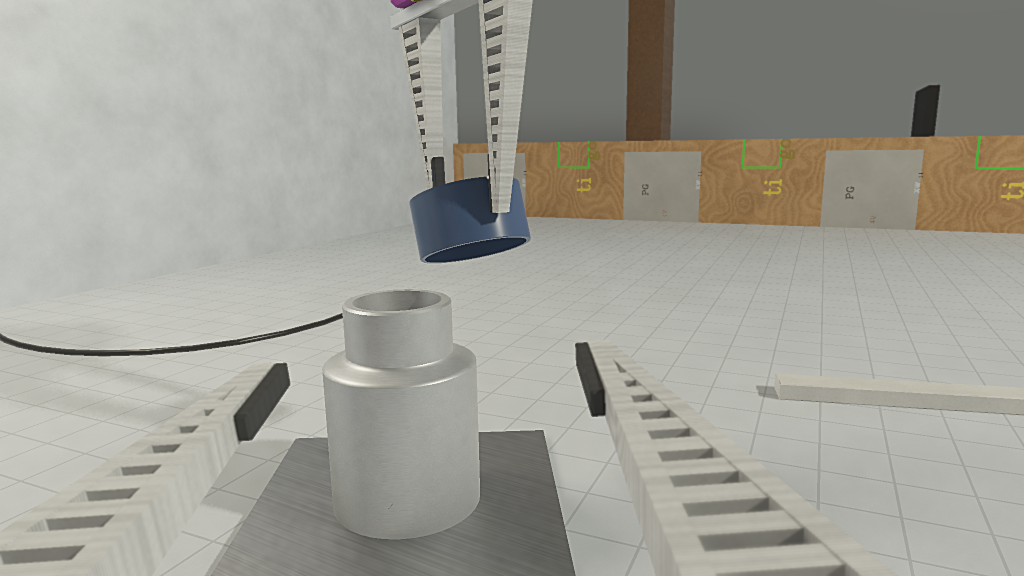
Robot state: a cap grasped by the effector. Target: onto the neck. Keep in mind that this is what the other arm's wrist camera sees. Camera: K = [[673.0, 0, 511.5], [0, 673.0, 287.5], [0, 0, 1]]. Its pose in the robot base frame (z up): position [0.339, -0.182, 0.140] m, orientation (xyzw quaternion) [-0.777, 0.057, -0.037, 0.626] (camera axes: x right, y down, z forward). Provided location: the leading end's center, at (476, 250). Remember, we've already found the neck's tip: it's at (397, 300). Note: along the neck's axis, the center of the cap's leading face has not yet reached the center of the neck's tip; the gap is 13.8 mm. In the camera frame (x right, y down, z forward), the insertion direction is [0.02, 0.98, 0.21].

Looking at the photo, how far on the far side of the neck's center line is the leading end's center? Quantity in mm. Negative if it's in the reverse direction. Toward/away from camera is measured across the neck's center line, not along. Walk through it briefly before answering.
Leading end at (476, 250), neck at (397, 300)
Gap along the axis ≈ 13.8 mm
Pushed straight on, it lands at (476, 284)
Its miss has a component of 13.1 px away from the camera
Scale that way ≈ 0.55 px/mm
Offset = 13.1 / 0.55 = 23.8 mm
Answer: 23.8

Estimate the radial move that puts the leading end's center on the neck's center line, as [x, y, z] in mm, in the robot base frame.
[-31.4, -22.9, 0.0]

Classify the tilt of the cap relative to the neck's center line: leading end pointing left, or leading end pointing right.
Right

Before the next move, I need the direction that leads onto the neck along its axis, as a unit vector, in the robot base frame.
[0.00, 0.00, -1.00]

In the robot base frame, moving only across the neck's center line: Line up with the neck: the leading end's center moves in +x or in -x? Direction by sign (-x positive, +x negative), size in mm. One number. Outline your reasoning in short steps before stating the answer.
Move right ≈ -30.9 mm, along [1.00, -0.02, 0.00]
Move away from the camera ≈ -23.5 mm, along [0.02, 1.00, 0.00]
x: -30.9 × 1.0 + -23.5 × 0.02 = -31.4 mm
Answer: 31.4

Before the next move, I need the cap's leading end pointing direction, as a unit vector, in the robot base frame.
[0.14, -0.31, -0.94]

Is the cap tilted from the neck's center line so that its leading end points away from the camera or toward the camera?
Toward

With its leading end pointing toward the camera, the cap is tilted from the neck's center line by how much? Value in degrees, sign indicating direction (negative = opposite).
18

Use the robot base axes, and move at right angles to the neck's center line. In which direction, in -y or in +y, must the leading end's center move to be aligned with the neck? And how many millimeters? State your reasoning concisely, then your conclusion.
Move right ≈ -30.9 mm, along [1.00, -0.02, 0.00]
Move away from the camera ≈ -23.5 mm, along [0.02, 1.00, 0.00]
y: -30.9 × -0.02 + -23.5 × 1.0 = -22.9 mm
Answer: 22.9 mm -y
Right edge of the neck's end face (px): (449, 298)
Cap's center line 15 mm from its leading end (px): (468, 214)
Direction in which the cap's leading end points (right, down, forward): [0.20, 0.98, -0.09]
